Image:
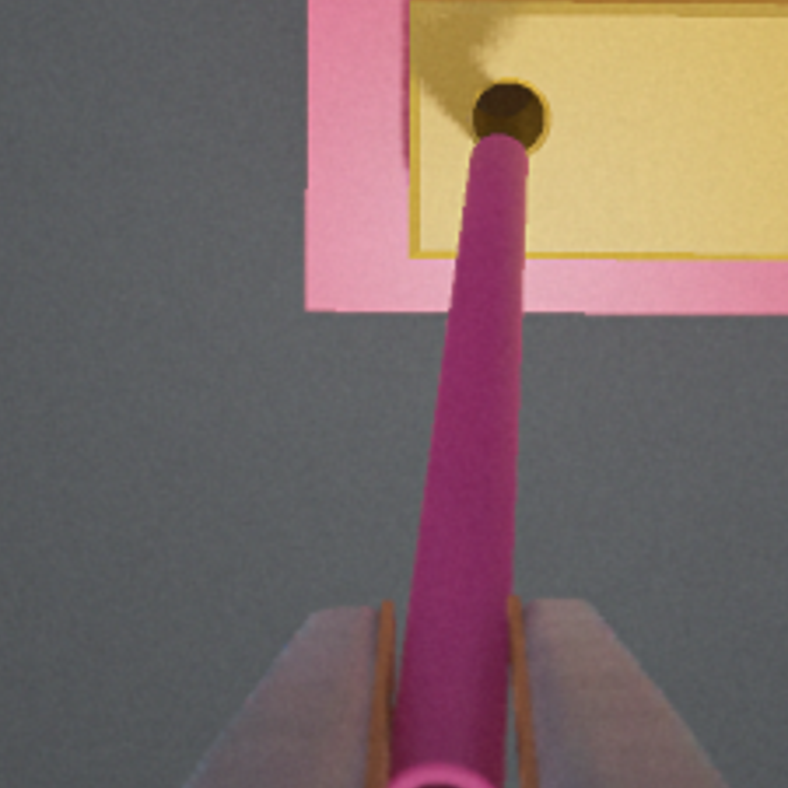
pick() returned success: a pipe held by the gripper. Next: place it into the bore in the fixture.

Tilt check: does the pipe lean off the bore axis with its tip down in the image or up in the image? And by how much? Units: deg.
13° up

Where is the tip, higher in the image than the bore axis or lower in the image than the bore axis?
Lower

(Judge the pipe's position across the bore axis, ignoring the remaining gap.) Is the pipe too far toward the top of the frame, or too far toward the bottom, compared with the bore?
Too far toward the bottom

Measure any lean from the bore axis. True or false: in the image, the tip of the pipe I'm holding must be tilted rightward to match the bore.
False

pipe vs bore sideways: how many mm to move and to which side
1 mm, right

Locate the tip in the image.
(498, 161)

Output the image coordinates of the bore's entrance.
(509, 119)

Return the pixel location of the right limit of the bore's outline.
(545, 119)

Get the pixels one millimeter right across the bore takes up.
8.8

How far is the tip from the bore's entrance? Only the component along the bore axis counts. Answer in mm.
Unclear from nearly end-on: roughly 0 to 14 mm. A side view would help.

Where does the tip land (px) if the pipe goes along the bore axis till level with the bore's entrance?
(496, 144)

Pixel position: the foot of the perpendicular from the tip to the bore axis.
(512, 134)

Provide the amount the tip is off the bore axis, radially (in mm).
3
